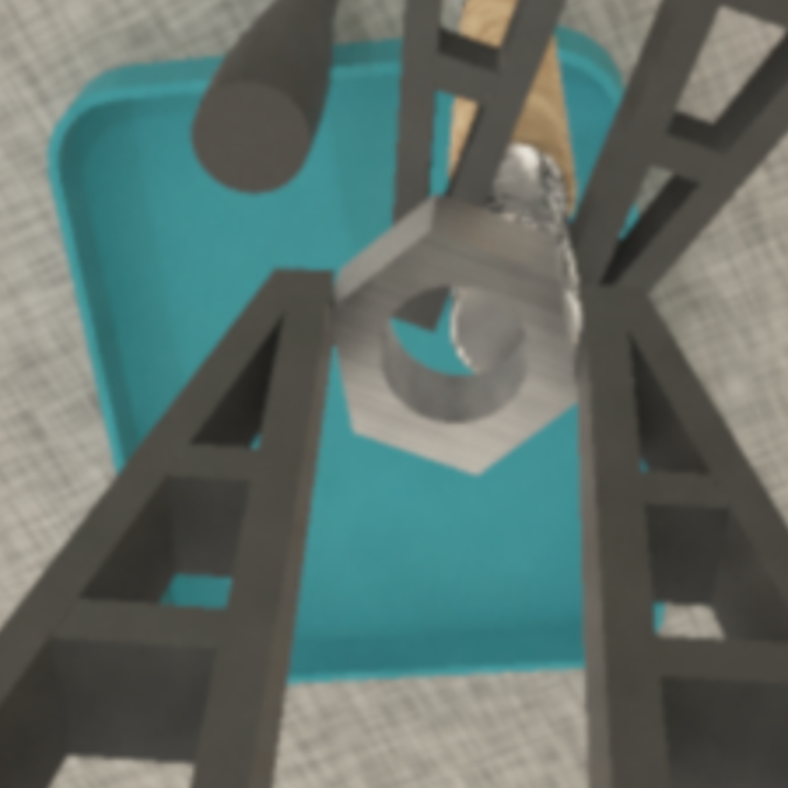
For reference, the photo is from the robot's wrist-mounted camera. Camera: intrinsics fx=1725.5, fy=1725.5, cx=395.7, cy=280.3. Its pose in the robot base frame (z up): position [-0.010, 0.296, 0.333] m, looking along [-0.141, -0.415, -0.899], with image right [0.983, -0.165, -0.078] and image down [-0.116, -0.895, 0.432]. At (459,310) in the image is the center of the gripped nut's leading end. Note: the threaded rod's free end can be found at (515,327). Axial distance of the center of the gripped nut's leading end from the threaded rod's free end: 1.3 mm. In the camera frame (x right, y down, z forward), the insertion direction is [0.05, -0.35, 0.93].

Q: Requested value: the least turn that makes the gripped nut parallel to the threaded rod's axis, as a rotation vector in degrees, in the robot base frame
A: [0, 1, 0]
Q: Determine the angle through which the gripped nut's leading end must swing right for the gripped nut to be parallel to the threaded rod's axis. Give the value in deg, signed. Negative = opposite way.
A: -1.5
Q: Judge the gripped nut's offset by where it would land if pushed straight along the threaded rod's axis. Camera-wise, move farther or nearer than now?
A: Farther
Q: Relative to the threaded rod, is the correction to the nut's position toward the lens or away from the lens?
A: Away from the lens
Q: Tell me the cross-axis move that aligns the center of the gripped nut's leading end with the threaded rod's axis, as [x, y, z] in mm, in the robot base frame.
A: [4.6, -2.8, 0.0]
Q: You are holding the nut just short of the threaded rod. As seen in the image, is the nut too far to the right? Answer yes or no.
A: No
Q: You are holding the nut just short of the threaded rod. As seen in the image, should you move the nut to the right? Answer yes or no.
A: Yes
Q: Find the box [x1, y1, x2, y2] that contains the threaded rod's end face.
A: [451, 266, 580, 385]
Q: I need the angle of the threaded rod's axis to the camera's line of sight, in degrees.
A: 22.3 degrees
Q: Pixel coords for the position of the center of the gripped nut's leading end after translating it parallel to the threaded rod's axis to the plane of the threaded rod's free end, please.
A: (459,304)
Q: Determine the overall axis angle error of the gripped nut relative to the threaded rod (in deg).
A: 1.5 degrees
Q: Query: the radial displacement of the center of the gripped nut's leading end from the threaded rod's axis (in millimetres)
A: 5.4 mm
